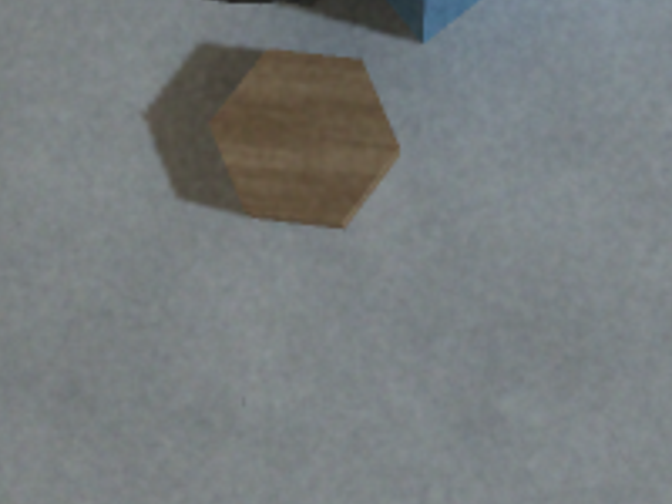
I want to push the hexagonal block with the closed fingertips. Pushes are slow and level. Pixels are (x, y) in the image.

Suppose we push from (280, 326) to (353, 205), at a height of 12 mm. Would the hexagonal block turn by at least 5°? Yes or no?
Yes
